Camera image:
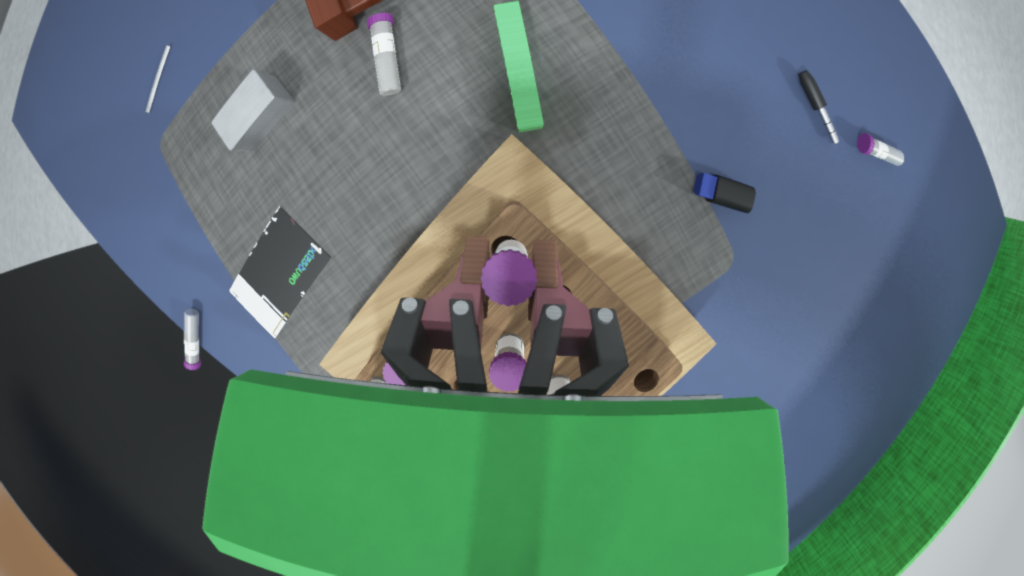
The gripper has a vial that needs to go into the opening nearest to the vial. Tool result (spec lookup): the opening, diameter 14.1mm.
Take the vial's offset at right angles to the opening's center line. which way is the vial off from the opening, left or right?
right
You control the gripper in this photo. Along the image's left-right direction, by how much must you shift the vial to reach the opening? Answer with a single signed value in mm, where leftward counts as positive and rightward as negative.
+3 mm
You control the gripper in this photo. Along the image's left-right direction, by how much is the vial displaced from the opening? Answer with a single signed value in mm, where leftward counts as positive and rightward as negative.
-3 mm
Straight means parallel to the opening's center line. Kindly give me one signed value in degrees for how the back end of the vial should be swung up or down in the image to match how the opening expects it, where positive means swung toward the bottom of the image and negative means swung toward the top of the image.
+3°
